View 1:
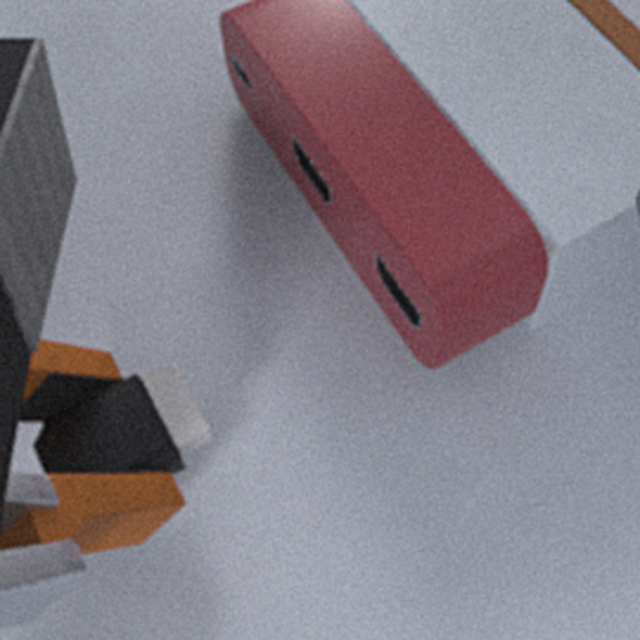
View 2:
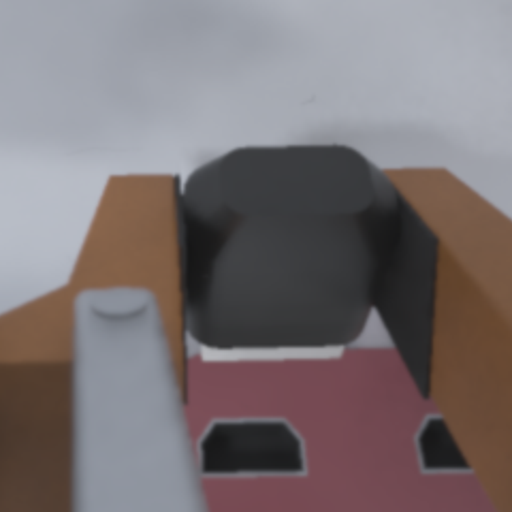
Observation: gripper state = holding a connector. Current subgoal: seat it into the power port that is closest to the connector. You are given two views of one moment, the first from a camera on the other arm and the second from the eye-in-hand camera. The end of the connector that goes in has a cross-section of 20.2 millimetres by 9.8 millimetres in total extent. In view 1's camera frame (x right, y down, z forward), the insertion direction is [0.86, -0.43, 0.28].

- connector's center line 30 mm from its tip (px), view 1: (84, 459)
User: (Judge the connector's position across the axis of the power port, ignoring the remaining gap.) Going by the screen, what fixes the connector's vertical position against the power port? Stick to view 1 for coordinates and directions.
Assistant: Bring it higher
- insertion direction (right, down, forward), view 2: [0.02, 0.64, 0.77]
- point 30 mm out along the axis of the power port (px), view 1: (294, 348)
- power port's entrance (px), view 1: (398, 294)
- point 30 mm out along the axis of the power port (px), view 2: (261, 393)
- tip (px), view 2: (267, 328)
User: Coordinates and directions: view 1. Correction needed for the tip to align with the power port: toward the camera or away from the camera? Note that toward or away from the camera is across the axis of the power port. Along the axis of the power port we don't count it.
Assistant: away
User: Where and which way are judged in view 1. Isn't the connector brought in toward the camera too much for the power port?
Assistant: Yes
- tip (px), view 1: (194, 403)
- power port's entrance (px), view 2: (250, 446)
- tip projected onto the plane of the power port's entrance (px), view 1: (400, 296)
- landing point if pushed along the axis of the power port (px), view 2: (246, 449)
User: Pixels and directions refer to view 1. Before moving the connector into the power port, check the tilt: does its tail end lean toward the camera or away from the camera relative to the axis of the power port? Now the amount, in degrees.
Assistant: 0 degrees
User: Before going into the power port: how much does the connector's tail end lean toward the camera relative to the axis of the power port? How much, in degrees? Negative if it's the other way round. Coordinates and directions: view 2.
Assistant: 0
